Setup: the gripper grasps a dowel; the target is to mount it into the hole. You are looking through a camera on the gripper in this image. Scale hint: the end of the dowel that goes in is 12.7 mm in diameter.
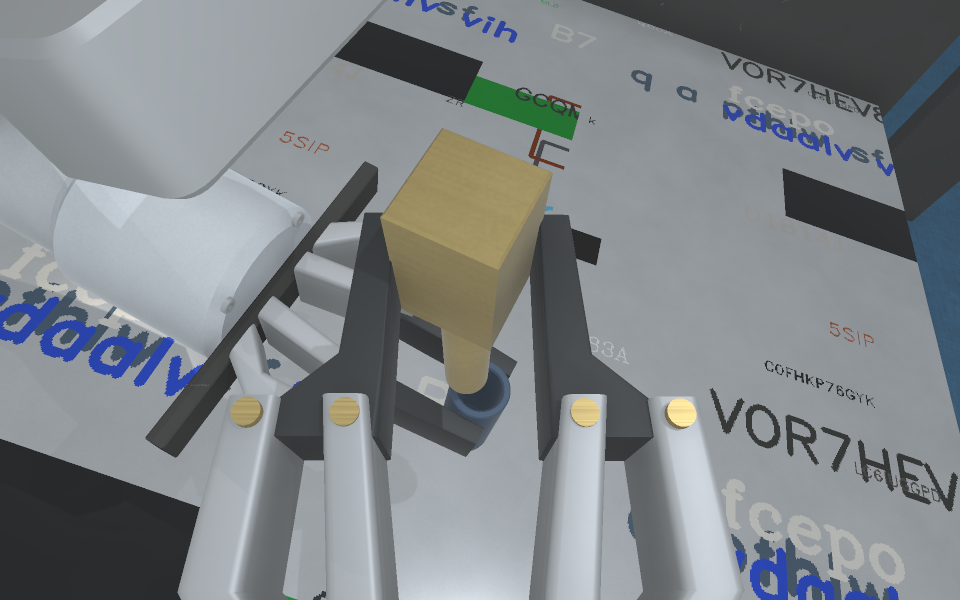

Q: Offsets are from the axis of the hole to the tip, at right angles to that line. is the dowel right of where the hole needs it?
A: no
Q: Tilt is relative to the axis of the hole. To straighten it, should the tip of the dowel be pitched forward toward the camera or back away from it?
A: The tip should be pitched forward toward the camera.
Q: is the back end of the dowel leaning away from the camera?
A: no
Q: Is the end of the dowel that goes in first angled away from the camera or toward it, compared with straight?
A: away
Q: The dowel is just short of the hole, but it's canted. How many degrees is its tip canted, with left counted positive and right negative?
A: -6°
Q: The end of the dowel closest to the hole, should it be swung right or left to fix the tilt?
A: It should be swung left.
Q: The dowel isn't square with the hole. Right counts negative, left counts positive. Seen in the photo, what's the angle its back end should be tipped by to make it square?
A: -6°
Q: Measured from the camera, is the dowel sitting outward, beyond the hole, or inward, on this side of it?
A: Outward
